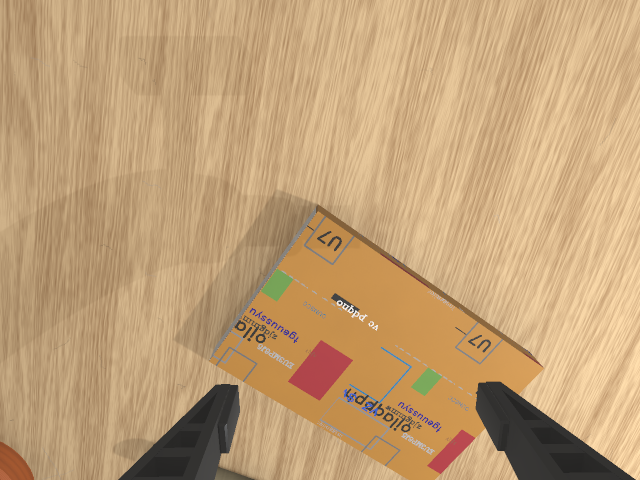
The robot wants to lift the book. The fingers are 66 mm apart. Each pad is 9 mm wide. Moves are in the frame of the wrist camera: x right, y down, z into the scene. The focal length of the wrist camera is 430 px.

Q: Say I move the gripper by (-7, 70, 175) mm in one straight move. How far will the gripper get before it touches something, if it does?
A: All the way

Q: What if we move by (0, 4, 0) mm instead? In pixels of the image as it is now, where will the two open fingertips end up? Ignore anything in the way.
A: (239, 412) and (476, 410)

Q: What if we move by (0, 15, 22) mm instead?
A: (251, 419) and (452, 417)

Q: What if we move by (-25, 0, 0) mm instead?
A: (148, 397) and (385, 395)

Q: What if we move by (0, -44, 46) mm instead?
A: (261, 241) and (432, 239)

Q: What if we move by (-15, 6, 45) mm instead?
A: (222, 369) and (394, 367)

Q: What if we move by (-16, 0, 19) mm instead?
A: (201, 376) and (406, 374)

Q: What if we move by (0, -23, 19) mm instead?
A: (249, 306) and (453, 304)
